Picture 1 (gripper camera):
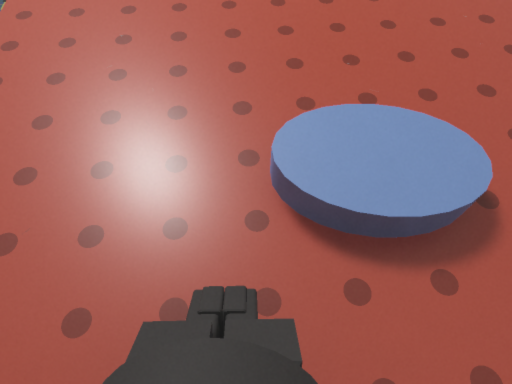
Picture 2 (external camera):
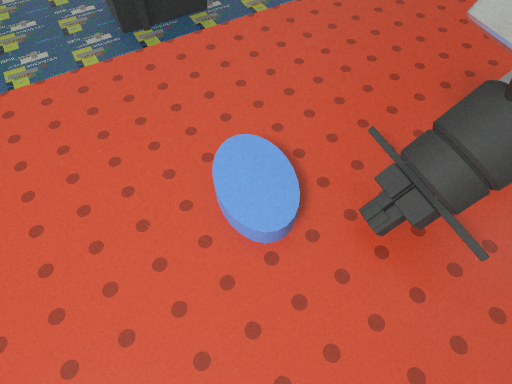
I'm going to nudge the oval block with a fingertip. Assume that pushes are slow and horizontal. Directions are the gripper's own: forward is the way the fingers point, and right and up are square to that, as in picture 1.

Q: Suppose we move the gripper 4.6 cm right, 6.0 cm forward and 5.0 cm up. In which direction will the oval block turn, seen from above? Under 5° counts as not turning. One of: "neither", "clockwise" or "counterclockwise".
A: clockwise

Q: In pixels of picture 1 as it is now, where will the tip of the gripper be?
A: [317, 154]

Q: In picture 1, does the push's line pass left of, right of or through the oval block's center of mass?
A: Left of it
